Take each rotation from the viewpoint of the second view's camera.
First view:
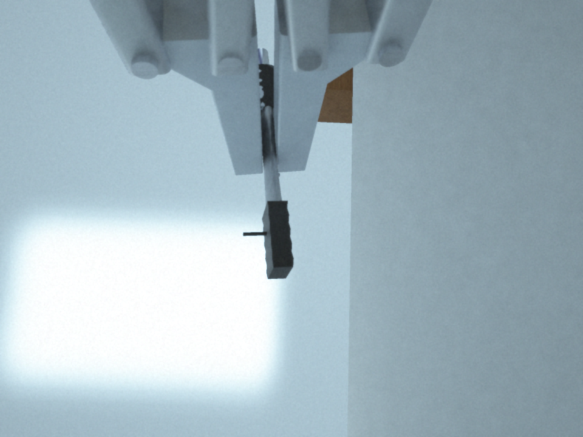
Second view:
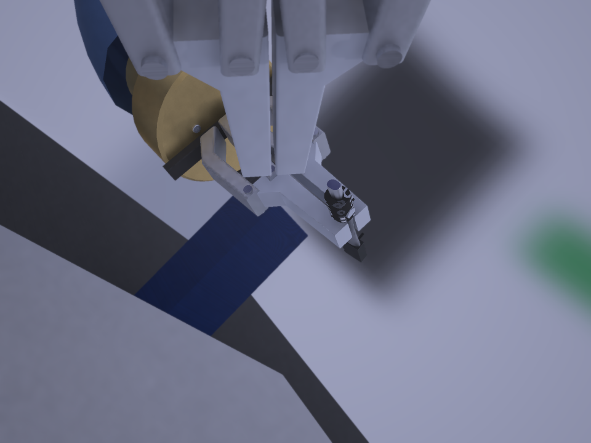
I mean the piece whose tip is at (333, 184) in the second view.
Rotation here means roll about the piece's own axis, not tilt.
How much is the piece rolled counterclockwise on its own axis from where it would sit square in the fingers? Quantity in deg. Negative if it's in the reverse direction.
8
